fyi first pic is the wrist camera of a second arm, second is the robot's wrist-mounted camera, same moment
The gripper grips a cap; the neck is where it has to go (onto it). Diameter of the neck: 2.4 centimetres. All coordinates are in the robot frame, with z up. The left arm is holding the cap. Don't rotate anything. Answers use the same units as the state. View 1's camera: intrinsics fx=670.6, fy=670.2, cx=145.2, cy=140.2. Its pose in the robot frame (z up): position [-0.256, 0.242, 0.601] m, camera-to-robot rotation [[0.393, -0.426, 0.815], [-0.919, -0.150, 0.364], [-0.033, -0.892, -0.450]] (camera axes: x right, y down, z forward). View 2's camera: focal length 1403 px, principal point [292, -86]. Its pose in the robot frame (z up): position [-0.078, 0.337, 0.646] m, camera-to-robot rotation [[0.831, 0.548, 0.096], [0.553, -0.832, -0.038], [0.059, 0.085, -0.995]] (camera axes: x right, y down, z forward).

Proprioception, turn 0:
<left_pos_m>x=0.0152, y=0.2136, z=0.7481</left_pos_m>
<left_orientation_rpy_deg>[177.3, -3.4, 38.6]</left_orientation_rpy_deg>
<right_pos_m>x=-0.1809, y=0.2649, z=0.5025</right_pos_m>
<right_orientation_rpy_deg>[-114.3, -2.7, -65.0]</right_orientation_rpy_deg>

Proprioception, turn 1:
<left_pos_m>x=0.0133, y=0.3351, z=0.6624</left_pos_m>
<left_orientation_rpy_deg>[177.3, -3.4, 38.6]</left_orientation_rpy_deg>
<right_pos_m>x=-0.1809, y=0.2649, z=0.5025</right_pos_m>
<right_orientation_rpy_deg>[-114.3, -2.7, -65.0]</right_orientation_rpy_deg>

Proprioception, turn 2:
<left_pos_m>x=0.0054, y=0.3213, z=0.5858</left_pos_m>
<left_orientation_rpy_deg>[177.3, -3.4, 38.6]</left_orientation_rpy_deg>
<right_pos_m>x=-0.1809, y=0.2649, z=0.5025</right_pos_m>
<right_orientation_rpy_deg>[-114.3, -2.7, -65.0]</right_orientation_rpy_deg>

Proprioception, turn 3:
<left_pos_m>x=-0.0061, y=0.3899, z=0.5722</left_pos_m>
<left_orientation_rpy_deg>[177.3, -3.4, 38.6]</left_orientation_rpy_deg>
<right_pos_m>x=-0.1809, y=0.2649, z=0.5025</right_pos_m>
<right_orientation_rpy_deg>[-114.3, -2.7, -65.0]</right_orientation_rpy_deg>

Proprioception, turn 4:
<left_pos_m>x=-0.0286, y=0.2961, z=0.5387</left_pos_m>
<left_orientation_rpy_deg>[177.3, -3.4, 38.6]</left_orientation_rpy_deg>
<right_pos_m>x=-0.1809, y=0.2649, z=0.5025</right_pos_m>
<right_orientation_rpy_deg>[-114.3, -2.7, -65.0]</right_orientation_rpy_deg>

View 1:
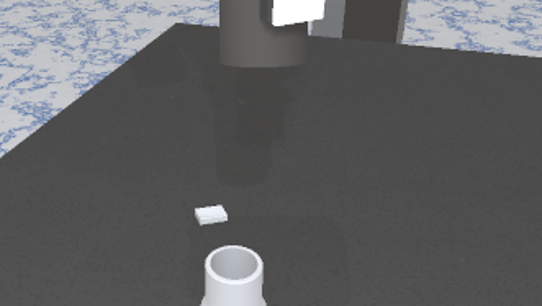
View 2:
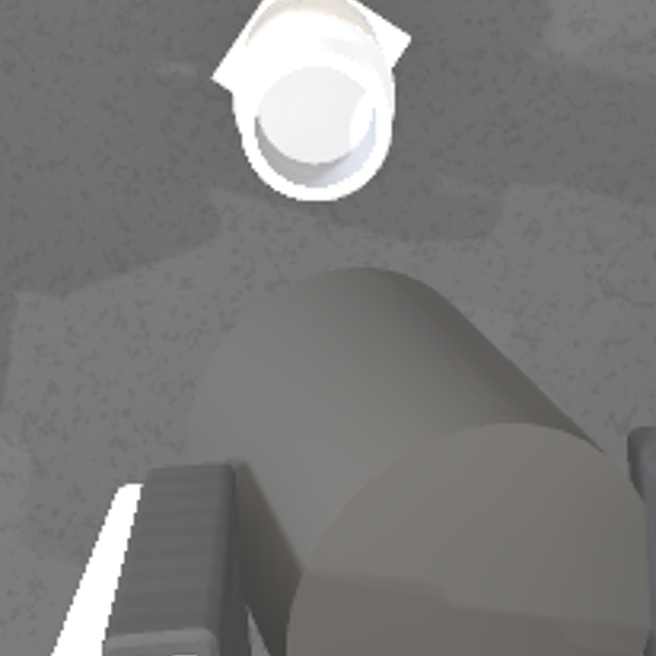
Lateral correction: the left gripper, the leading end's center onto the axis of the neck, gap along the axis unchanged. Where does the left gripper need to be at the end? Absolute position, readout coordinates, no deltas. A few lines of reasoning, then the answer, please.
Now at x=-0.0286, y=0.2961, z=0.5387
Move by x=-0.0068, y=0.0081, z=-0.0005
x: -0.0286 - 0.0068 = -0.0354
y: 0.2961 + 0.0081 = 0.3042
z: 0.5387 - 0.0005 = 0.5382
=> x=-0.0354, y=0.3042, z=0.5382
